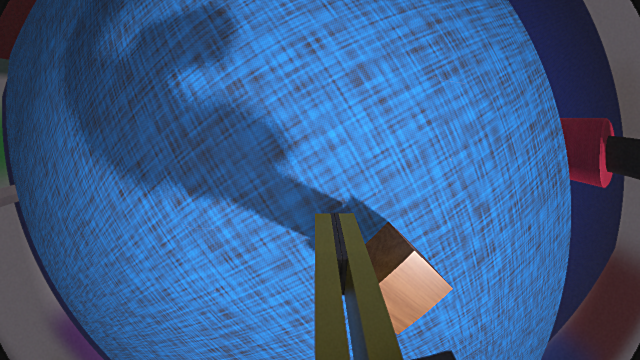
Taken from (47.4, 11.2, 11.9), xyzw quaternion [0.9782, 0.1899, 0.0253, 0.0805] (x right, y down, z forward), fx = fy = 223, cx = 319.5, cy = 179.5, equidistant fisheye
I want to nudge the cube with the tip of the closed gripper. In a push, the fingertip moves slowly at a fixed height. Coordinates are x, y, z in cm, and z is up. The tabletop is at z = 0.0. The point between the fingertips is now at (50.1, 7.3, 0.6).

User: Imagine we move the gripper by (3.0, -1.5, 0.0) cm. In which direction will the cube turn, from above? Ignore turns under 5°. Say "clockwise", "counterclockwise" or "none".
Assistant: counterclockwise

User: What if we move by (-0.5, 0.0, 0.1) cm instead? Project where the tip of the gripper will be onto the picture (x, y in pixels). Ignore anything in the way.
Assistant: (324, 226)

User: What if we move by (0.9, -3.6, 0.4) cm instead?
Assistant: (323, 287)

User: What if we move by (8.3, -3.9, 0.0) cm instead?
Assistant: (416, 309)

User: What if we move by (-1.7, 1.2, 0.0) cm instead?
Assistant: (311, 198)

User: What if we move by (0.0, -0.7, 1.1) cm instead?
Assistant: (330, 247)

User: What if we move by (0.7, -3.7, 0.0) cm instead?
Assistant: (320, 284)
